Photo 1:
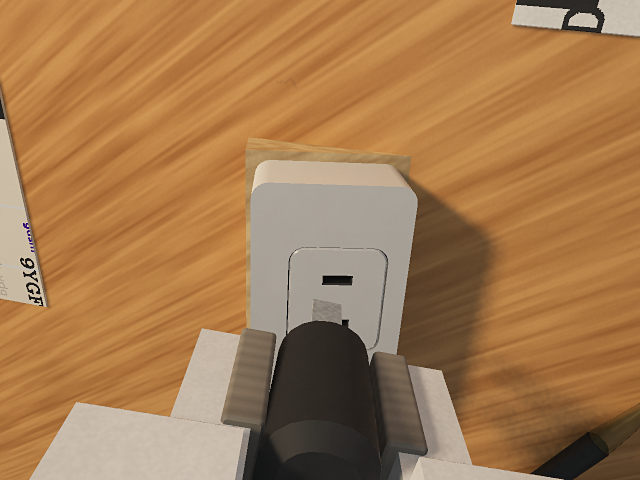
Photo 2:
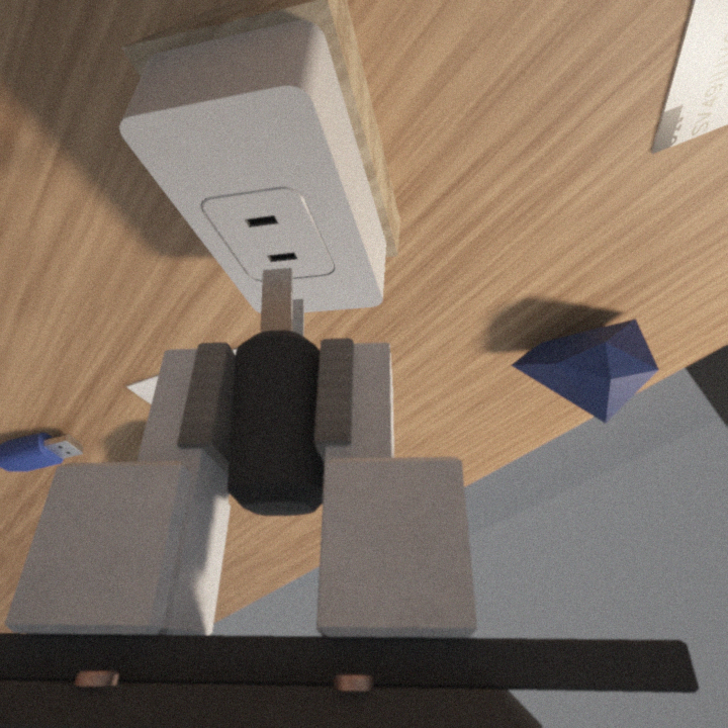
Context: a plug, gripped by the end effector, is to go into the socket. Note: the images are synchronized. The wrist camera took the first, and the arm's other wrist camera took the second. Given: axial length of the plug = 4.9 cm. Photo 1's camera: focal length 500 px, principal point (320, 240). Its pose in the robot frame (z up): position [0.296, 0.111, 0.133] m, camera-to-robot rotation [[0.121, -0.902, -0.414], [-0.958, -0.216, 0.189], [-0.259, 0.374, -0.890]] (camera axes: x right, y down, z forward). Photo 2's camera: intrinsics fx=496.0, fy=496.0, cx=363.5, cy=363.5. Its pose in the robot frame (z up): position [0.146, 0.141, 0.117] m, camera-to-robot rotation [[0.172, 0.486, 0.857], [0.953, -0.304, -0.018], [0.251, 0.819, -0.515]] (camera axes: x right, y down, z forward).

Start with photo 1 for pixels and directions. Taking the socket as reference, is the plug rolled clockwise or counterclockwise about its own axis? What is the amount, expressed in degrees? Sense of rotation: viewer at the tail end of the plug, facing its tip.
9° clockwise
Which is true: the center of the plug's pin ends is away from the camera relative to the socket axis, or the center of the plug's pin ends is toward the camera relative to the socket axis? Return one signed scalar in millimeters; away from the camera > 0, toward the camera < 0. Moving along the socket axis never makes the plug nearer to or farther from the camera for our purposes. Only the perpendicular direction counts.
-2.0
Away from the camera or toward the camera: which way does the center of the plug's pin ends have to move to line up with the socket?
away
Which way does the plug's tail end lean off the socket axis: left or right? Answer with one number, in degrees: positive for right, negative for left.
-5
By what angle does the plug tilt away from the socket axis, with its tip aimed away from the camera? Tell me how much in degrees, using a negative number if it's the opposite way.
6
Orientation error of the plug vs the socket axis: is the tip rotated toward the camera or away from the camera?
away
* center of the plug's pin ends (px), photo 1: (320, 328)
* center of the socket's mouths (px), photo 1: (335, 302)
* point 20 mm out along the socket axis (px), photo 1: (344, 350)
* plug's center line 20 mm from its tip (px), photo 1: (318, 379)
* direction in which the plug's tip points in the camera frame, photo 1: [0.03, -0.32, 0.95]
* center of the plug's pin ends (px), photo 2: (284, 285)
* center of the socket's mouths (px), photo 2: (272, 240)
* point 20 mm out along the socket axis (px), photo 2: (258, 309)
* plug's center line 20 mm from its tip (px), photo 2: (283, 366)
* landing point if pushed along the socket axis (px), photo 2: (292, 240)
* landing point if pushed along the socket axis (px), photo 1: (317, 298)
